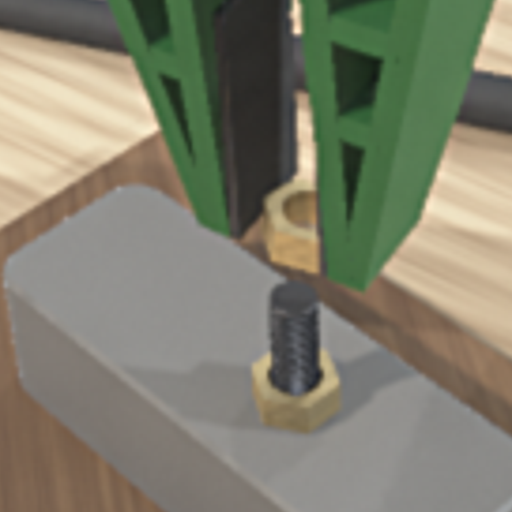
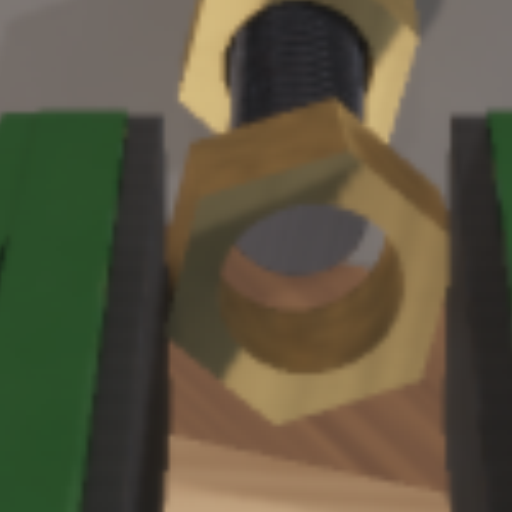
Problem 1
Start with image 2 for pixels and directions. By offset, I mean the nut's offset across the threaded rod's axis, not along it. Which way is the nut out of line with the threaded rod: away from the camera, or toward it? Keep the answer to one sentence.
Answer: It is out of line toward the camera.
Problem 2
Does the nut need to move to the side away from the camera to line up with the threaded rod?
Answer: Yes
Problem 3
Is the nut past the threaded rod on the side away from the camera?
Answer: No
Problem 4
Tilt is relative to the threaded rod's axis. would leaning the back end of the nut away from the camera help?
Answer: yes
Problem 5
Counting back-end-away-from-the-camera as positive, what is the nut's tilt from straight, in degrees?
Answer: -4 degrees
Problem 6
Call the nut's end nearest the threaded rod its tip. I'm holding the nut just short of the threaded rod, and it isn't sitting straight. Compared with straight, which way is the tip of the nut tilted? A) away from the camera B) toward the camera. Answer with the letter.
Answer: A
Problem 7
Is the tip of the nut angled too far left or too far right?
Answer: Too far left
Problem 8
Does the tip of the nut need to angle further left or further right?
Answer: Further right
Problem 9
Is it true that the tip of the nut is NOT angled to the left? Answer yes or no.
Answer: no
